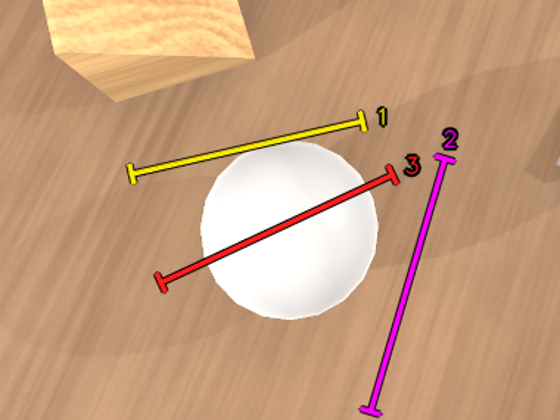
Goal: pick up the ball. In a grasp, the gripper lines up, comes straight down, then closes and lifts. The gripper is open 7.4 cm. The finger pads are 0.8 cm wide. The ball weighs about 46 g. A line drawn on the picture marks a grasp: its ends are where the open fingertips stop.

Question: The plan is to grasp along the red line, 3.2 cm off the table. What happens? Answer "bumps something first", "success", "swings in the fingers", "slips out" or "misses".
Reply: success
